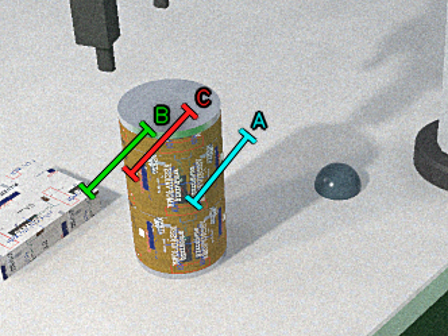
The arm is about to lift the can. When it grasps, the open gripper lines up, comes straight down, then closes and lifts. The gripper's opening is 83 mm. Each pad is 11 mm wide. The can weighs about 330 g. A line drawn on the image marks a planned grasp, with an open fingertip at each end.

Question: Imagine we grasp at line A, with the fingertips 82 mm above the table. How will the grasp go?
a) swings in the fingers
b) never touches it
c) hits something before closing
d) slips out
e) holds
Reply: d
